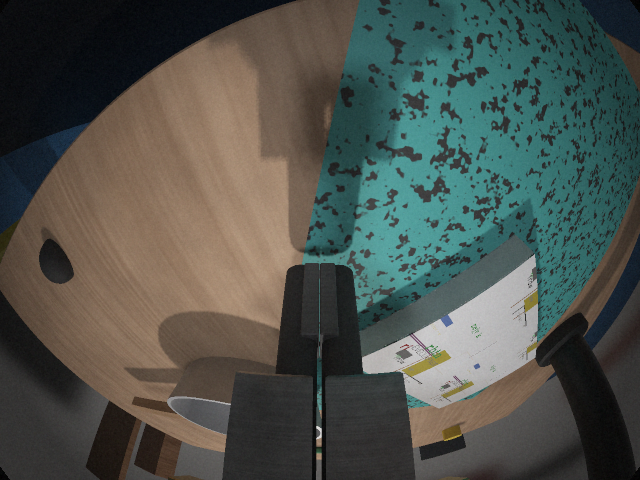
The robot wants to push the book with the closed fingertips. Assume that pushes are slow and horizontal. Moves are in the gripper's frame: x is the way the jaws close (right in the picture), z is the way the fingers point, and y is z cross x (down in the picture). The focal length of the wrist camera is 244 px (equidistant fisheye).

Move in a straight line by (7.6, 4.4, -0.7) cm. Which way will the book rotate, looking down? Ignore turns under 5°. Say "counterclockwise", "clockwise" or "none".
none

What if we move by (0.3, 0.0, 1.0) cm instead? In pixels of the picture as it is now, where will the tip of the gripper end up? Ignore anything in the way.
(327, 264)
